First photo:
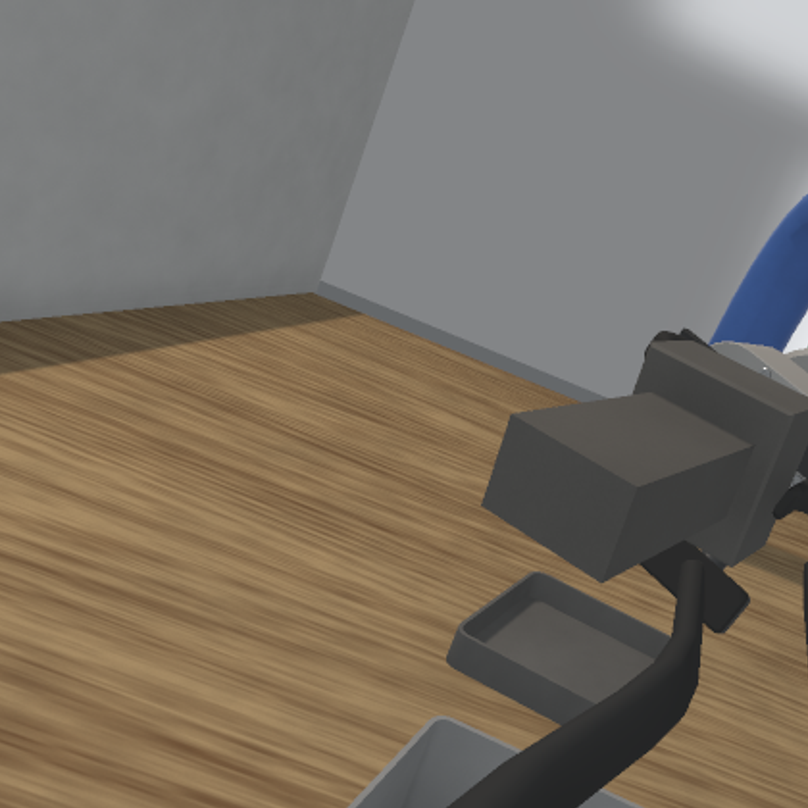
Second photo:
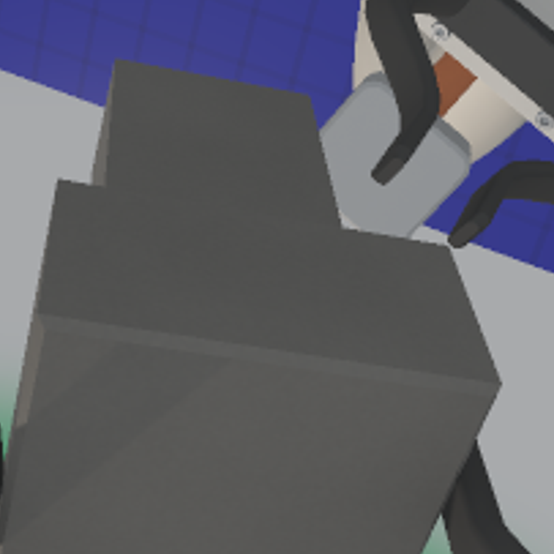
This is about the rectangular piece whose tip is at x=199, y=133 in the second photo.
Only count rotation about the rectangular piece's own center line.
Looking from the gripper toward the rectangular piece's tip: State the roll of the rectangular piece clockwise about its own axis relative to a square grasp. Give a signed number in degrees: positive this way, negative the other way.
13
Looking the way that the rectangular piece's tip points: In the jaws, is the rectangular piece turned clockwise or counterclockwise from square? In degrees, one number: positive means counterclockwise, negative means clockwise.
-13
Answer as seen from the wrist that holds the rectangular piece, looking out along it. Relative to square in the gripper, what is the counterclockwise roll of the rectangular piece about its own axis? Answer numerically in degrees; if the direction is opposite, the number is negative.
-13
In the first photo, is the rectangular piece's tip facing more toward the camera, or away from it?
toward
